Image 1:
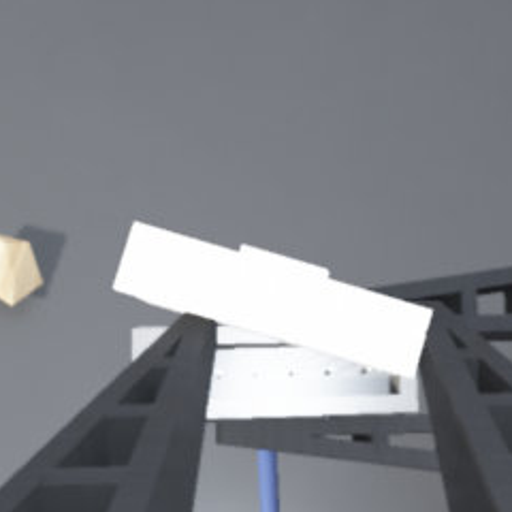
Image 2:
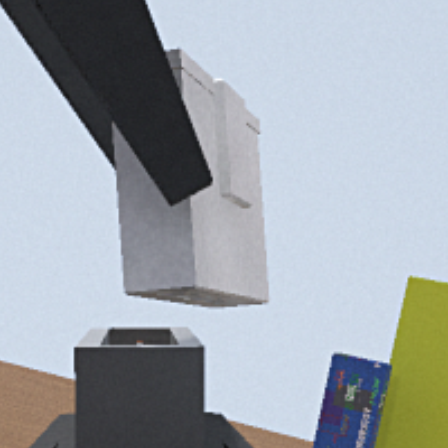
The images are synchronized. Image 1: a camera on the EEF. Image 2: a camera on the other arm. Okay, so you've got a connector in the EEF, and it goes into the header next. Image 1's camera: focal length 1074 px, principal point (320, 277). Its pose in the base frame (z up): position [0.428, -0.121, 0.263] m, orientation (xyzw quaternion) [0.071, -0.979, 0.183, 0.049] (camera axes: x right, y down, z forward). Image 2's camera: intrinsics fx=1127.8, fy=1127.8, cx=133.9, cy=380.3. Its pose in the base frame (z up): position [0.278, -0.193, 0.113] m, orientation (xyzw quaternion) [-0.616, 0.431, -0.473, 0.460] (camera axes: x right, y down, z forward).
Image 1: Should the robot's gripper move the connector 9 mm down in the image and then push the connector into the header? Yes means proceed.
No. Tilt the connector's back end 5.3 degrees right and 3.7 degrees up in the image, pivoting on its leading end. Roll it 18.3 degrees counterclockwise, as seen from its back end. Then make that move, and slide it straight in.
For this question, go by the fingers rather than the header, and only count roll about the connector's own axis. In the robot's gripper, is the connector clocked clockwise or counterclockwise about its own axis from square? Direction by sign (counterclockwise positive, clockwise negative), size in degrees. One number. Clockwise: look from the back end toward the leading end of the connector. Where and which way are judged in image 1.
-18.3
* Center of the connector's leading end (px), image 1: (279, 312)
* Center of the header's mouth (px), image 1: (275, 370)
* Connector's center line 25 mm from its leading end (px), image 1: (273, 300)
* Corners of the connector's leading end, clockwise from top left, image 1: (167, 250), (408, 322), (392, 375), (151, 303)
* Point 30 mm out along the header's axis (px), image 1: (288, 352)
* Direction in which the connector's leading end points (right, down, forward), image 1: [0.00, 0.10, 1.00]
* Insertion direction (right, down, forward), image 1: [-0.10, 0.16, 0.98]
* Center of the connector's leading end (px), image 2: (205, 299)
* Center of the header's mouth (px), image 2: (139, 335)
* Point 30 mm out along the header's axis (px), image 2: (137, 98)
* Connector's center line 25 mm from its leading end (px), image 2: (191, 105)
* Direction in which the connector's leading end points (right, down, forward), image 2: [0.07, 1.00, 0.00]
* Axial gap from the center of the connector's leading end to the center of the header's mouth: 5 mm
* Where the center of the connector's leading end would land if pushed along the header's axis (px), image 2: (205, 335)
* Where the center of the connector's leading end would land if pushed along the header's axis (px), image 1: (277, 316)
